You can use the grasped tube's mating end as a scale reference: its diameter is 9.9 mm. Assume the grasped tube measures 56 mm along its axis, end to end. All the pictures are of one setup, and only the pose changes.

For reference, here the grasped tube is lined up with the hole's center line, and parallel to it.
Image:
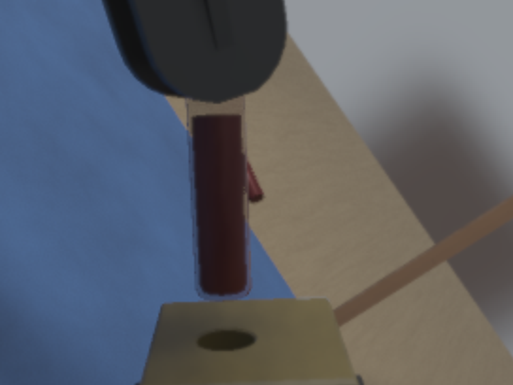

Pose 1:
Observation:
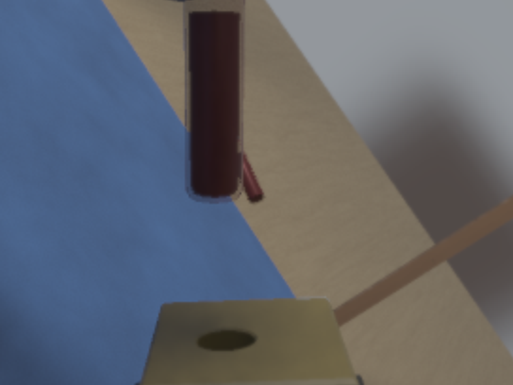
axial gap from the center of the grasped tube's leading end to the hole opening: 0.026 m

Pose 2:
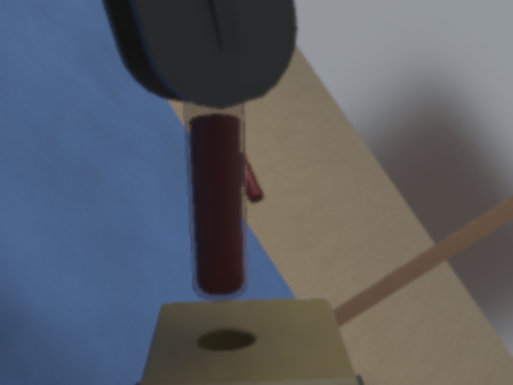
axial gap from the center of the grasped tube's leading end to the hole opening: 0.009 m

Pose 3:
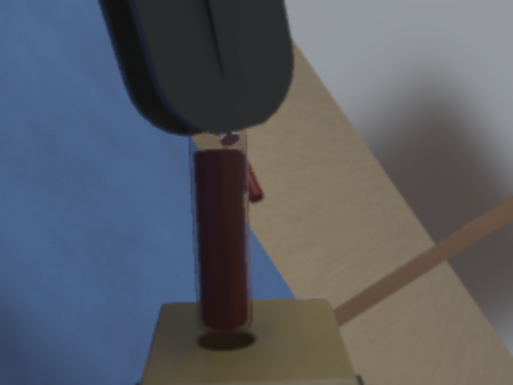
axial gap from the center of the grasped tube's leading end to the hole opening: 0.002 m

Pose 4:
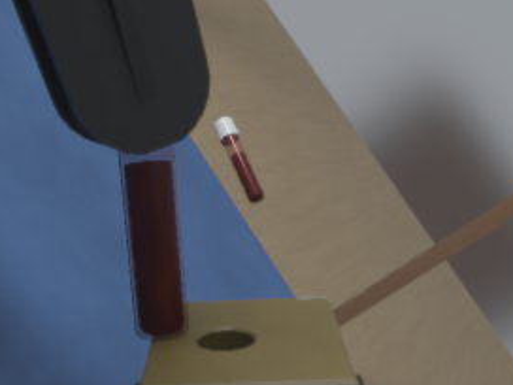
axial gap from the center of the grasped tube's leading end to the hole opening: 0.000 m

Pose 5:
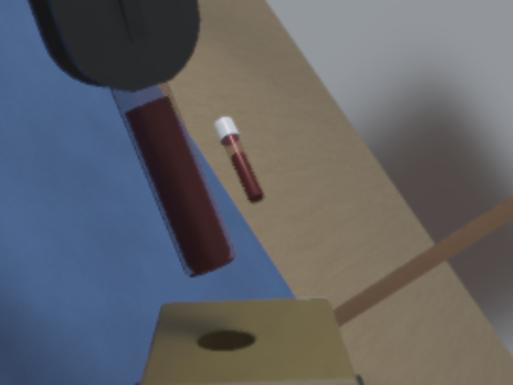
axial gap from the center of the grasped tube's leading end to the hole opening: 0.012 m

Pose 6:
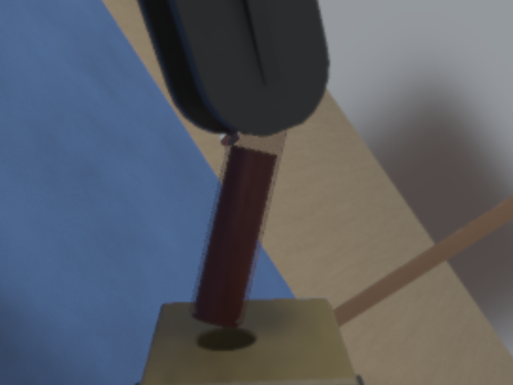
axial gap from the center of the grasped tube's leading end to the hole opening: 0.003 m

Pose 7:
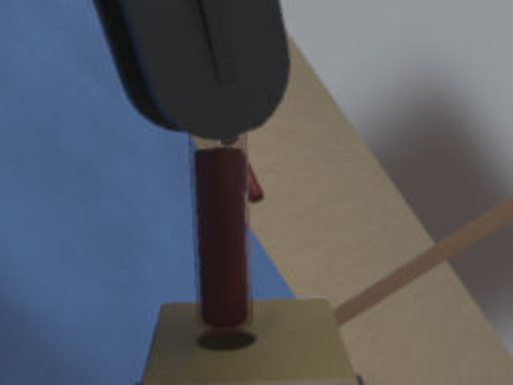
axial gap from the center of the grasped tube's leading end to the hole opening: 0.003 m
